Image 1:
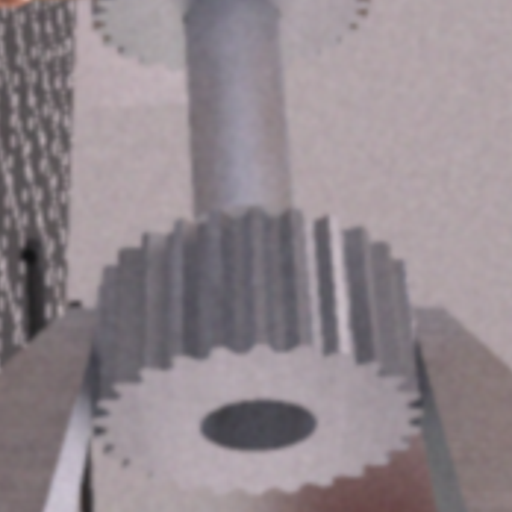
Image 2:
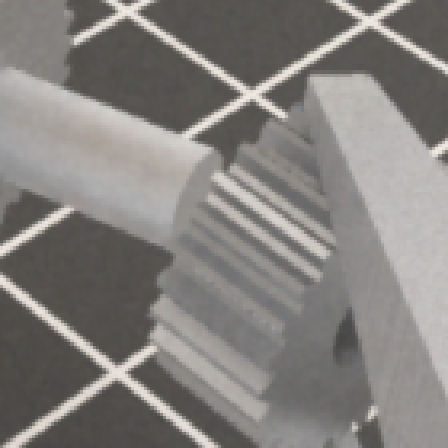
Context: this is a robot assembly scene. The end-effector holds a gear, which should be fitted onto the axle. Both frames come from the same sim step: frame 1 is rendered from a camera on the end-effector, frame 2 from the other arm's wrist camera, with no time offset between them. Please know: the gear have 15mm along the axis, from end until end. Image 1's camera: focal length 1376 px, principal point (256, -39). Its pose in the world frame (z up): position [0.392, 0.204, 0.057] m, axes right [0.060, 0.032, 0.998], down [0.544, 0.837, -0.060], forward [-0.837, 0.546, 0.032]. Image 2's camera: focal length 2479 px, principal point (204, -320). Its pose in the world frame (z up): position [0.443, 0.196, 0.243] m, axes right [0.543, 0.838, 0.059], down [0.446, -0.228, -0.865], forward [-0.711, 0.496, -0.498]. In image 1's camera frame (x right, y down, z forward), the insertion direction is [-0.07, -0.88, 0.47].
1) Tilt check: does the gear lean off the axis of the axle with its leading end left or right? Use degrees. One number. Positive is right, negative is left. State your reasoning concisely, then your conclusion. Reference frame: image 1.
Leading end at (253, 293)
10 mm back along its center line: (256, 377)
If it were straight, that would be at (259, 385)
The difference has a component of 2.3 px left
At about 9.34 px/mm, that's 2.3 / 9.34 = 0.2 mm
Its rear end leans asin(0.2 / 10) = 1° that way, so its leading end points right
Answer: 1

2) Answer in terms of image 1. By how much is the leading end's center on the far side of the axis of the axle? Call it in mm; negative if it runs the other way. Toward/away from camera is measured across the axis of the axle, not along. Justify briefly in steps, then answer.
Image 1: leading end at (253, 293), axle at (245, 221)
Image 2: leading end at (263, 237), axle at (197, 201)
Let g be the gap along the axis, d the offset away from image 1's camera, and s the offset to the right in image 1
s ≈ 0.4 mm
In image 1 it looks 8.0 mm out along the axis: 0.95 g + 0.3 d = 8.0
In image 2 it looks 0.8 mm across the axis (down is positive): -0.71 d - 0.7 s = 0.8
Solving: g = 8.9 mm, d = -1.5 mm
Answer: -1.5

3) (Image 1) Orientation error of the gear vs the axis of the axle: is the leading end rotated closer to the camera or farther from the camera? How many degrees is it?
16 deg farther
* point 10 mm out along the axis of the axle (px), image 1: (250, 307)
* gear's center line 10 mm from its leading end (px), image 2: (333, 288)
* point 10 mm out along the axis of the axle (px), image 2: (278, 235)
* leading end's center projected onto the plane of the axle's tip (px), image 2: (190, 207)
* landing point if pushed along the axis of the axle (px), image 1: (248, 216)
